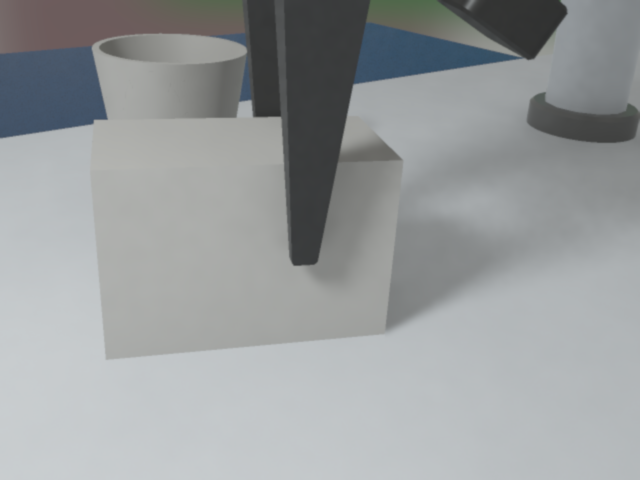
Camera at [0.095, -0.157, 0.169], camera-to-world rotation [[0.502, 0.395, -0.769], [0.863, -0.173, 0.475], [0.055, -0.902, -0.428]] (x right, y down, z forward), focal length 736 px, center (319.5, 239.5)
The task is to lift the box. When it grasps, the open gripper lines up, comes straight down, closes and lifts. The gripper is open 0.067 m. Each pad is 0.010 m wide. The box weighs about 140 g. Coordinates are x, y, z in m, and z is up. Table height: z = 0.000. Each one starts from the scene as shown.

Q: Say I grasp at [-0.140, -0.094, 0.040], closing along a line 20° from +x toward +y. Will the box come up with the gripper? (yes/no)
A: no

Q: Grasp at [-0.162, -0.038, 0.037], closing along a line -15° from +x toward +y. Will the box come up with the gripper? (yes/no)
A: yes

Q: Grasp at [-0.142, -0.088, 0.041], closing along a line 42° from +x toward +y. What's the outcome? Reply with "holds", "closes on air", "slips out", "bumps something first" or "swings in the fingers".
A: slips out

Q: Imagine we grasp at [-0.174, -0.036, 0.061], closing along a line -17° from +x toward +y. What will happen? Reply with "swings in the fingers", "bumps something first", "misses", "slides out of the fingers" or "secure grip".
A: bumps something first

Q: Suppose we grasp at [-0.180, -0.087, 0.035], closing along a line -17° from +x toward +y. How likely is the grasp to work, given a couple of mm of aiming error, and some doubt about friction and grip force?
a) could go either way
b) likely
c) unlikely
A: a

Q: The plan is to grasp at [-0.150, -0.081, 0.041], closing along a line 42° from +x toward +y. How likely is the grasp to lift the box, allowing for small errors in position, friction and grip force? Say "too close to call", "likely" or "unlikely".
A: unlikely
